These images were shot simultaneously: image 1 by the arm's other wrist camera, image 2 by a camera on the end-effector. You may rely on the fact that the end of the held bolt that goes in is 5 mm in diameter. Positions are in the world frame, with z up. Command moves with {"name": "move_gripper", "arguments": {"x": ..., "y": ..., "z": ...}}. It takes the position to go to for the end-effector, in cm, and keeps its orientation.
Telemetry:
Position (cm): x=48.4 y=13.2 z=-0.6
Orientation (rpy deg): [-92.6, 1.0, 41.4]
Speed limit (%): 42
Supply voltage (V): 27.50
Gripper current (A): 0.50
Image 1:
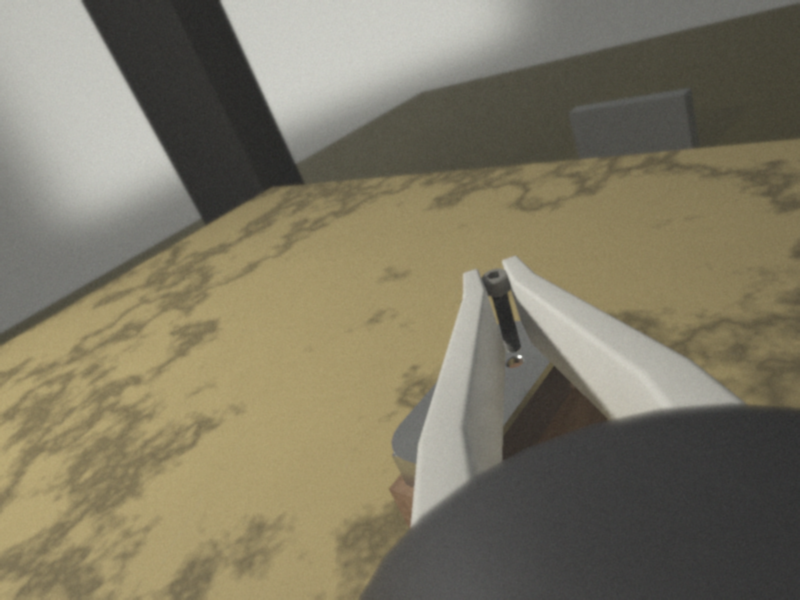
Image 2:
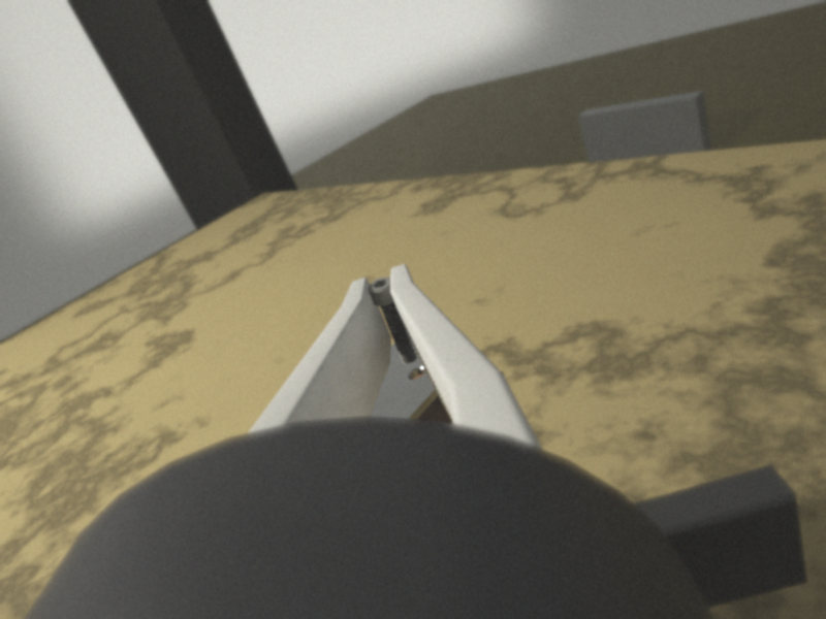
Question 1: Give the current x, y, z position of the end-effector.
x=48.4 y=13.2 z=-0.6
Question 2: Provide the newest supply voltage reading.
27.50 V
